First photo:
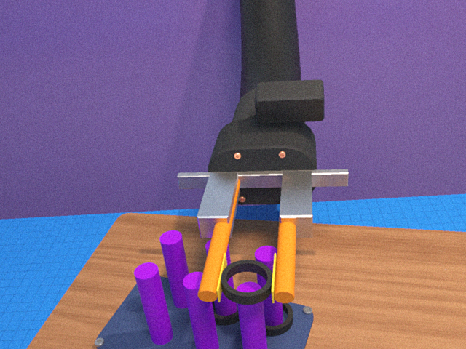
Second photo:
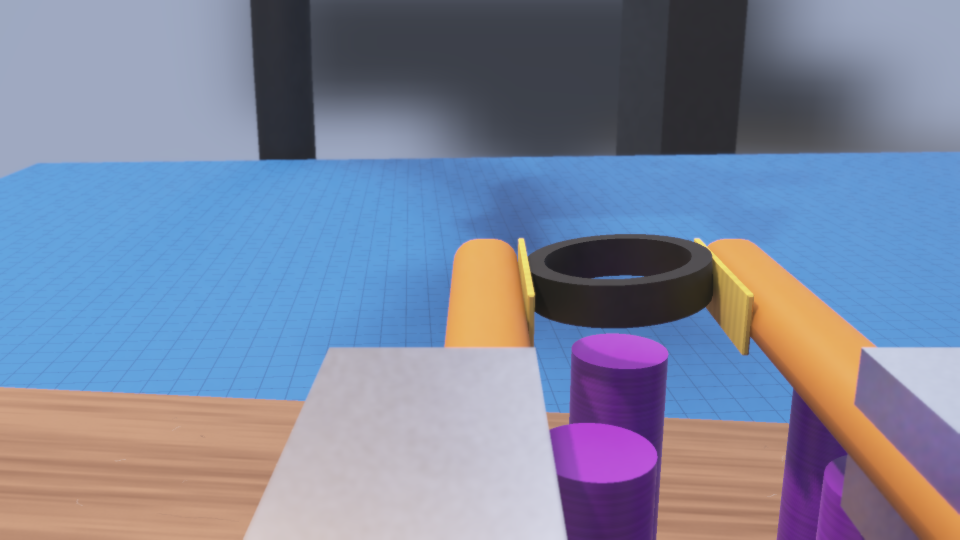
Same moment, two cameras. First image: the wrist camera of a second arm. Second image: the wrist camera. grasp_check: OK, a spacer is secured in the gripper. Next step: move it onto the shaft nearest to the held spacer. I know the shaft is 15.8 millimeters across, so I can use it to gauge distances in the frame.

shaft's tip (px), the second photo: [619, 350]
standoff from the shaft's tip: 8.0 mm
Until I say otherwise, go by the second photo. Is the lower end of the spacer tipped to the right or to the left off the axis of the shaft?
right
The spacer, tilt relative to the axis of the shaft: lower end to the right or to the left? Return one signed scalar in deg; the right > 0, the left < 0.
4
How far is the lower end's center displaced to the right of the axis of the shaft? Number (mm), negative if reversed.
-0.6
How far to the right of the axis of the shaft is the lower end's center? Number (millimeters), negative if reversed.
-0.6
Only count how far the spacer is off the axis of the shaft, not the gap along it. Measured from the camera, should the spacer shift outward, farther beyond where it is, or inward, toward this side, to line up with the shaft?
Inward
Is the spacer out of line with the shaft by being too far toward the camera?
No
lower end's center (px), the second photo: [618, 296]
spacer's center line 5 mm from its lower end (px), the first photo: [247, 279]
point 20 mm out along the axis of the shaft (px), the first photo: [246, 265]
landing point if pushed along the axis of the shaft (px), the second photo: [616, 341]
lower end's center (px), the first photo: [247, 285]
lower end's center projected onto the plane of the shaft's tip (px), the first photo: [248, 295]
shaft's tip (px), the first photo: [248, 291]
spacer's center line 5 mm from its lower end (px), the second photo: [617, 268]
